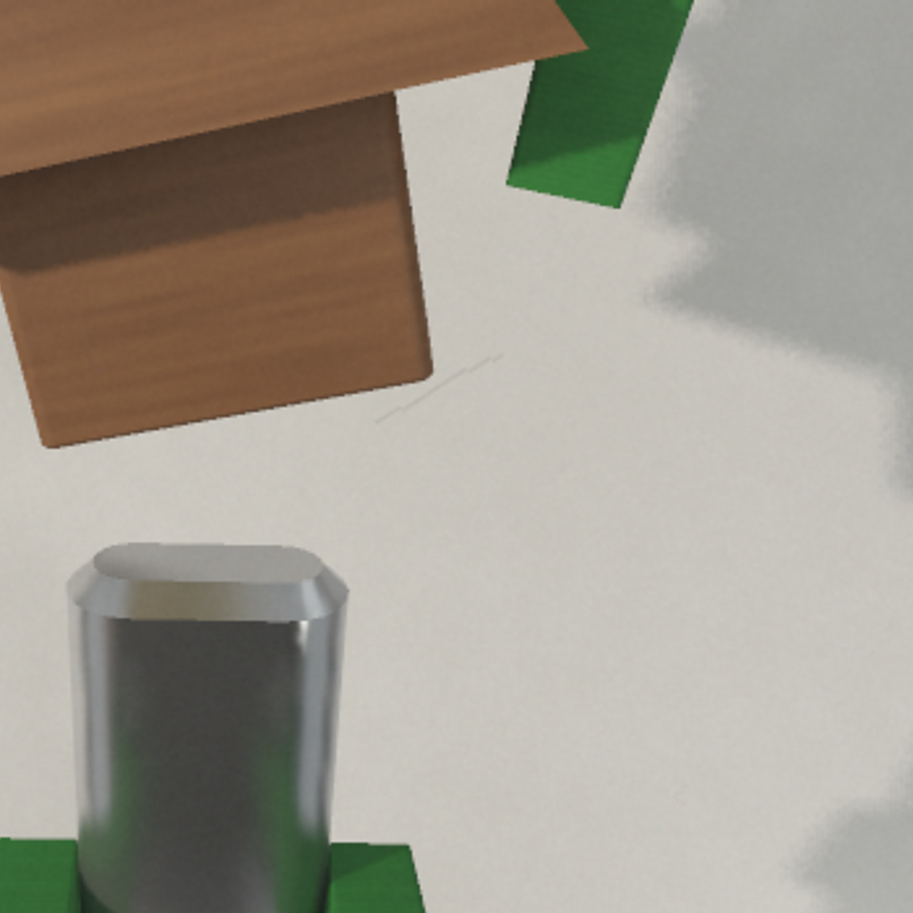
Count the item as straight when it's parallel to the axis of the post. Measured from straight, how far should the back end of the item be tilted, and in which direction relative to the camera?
7°, toward the camera
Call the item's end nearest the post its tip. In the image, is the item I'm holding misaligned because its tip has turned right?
Yes
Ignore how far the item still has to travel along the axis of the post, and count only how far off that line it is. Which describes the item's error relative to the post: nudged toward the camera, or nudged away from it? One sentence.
It's nudged away from the camera.
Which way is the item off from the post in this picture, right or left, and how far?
Right, 2 mm
